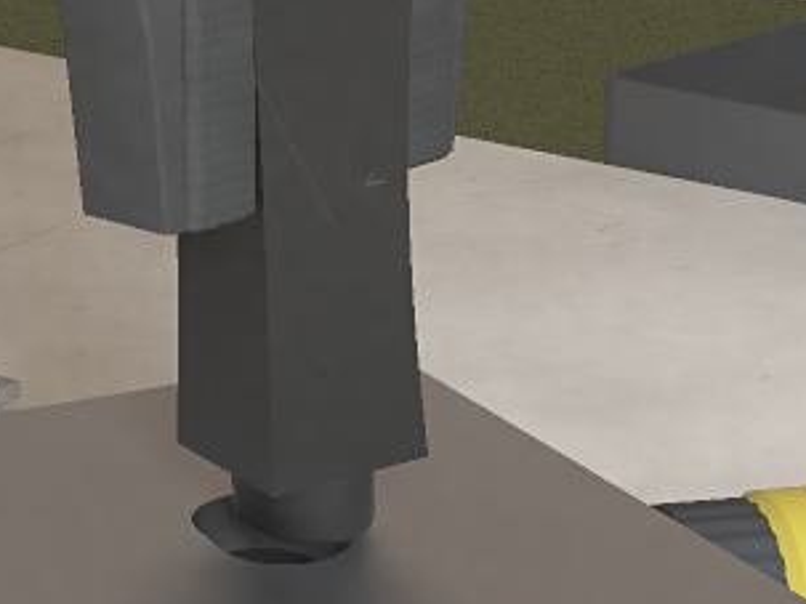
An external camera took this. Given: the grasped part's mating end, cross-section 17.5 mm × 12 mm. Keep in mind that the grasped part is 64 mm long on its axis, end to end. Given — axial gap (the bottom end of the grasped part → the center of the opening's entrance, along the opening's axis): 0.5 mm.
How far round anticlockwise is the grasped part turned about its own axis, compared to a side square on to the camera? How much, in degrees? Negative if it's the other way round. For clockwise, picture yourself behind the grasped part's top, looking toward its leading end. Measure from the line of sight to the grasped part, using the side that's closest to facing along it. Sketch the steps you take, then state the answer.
Across its leading end, its midline runs from (257, 529) to (349, 504)
Square to the camera, that would run from (249, 518) to (357, 514)
So it's rolled about 31° anticlockwise
So: +31
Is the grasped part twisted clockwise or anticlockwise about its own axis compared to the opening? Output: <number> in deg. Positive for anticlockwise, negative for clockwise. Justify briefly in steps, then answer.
Across its leading end, its midline runs from (257, 529) to (349, 504)
Matched to the opening, that would run from (255, 527) to (351, 505)
So it's rolled about 4° anticlockwise
So: +4
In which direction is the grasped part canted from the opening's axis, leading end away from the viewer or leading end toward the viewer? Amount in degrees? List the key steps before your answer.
If it were straight, the grasped part would be seen about 67° from end-on
It's seen about 68° from end-on
Its top leans 68 - 67 = 1° away from the viewer, so its leading end points toward the viewer
So: 1° toward
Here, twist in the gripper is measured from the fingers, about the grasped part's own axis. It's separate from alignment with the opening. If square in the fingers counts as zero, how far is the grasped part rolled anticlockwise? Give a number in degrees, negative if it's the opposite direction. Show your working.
Across its leading end, its midline runs from (257, 529) to (349, 504)
Square in the fingers, that would run from (267, 533) to (338, 500)
So it's rolled about 17° clockwise
So: -17
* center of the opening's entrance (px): (271, 527)
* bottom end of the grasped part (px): (303, 516)
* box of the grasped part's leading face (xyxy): [237, 489, 370, 545]
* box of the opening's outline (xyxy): [191, 492, 352, 564]
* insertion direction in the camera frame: [-0.01, 0.92, 0.40]
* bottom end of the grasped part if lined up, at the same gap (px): (271, 523)
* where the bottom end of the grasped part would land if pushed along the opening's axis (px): (303, 520)
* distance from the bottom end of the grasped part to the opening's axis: 3.8 mm
